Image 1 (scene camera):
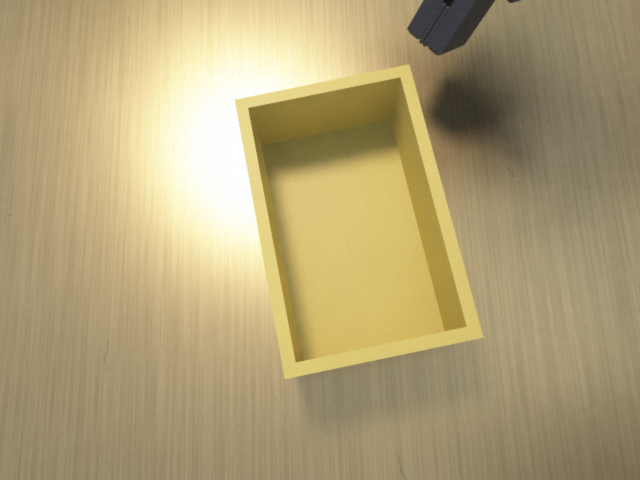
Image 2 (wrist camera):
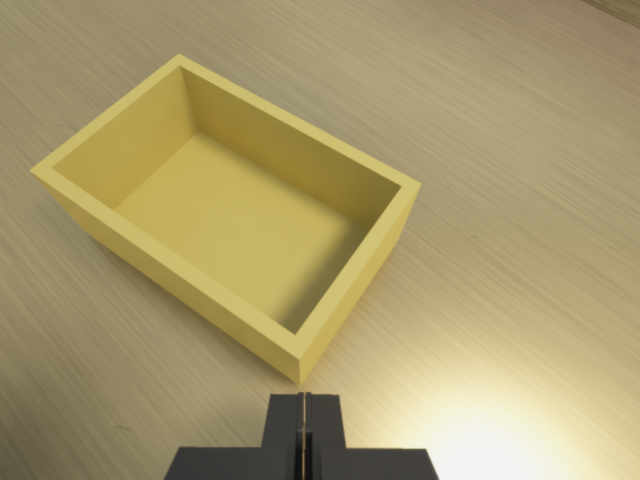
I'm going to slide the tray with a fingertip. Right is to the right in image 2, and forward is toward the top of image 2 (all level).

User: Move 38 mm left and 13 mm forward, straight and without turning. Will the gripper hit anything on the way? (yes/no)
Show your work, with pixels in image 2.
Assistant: Path of the gripper's tip: [304, 436] to [140, 374]
Height above the table: 30 mm to 30 mm
Nothing is in the way.
Answer: no

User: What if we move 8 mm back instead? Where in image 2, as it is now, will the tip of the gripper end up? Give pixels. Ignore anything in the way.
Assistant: [303, 476]

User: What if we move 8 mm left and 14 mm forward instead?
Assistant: [270, 371]
